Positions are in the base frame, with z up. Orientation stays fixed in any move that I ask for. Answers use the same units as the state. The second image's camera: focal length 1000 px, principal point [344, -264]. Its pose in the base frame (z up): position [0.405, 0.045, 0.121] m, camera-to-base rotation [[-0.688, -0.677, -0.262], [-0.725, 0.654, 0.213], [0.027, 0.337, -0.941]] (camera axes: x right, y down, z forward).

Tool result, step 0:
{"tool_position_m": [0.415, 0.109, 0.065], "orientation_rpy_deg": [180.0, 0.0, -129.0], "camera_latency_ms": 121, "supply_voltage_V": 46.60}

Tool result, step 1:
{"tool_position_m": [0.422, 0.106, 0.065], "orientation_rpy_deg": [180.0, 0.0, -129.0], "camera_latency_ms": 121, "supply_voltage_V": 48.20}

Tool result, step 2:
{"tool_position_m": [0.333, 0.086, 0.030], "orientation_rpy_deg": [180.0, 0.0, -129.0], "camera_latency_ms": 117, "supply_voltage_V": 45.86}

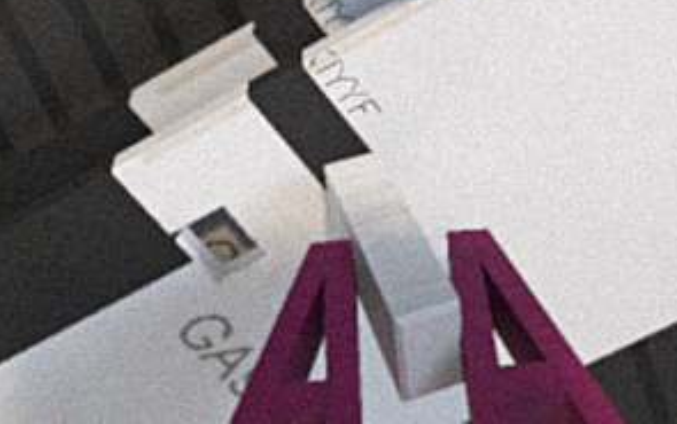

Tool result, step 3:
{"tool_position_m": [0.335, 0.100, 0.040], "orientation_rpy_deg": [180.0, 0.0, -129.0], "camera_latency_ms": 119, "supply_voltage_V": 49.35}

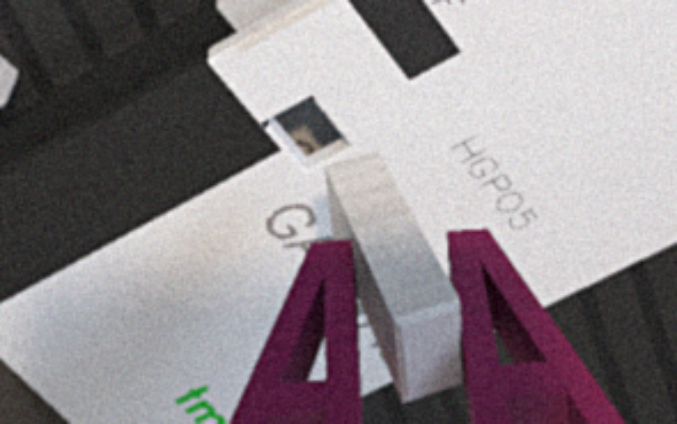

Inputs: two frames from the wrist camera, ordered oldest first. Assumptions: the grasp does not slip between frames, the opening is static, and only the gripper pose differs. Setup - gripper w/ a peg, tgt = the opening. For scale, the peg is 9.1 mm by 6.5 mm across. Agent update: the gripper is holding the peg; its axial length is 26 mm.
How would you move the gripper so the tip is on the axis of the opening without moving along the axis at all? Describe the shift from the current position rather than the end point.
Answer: [0.001, 0.007, 0.000]
